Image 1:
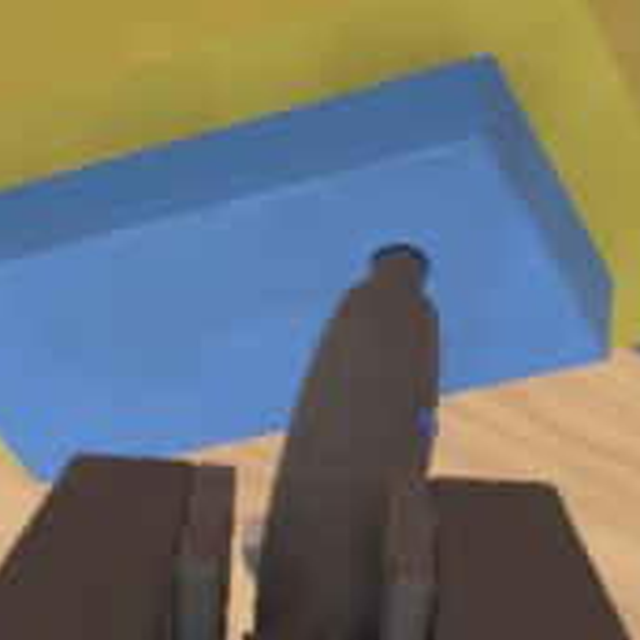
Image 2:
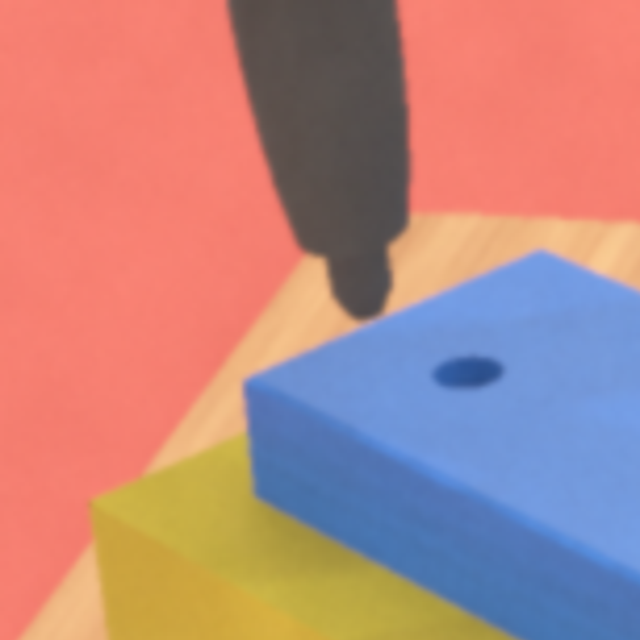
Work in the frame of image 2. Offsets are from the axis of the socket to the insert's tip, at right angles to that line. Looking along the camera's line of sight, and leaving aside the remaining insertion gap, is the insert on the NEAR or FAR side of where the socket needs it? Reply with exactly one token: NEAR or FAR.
NEAR
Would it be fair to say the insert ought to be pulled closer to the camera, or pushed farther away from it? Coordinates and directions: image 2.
pushed
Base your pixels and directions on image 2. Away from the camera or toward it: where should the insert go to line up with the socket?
Away from it
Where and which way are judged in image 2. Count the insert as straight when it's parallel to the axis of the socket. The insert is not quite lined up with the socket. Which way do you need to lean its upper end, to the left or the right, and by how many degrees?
To the right, 5°
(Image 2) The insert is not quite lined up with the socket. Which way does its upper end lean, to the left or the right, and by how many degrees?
To the left, 5°
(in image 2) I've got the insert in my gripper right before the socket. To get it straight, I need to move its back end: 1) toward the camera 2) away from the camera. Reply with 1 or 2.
2
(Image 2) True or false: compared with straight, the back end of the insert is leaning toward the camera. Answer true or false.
true
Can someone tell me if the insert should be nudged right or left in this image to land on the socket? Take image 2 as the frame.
It should be nudged right.
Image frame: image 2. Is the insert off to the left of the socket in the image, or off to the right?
It's off to the left.
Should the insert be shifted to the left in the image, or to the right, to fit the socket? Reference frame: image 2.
It should be shifted to the right.
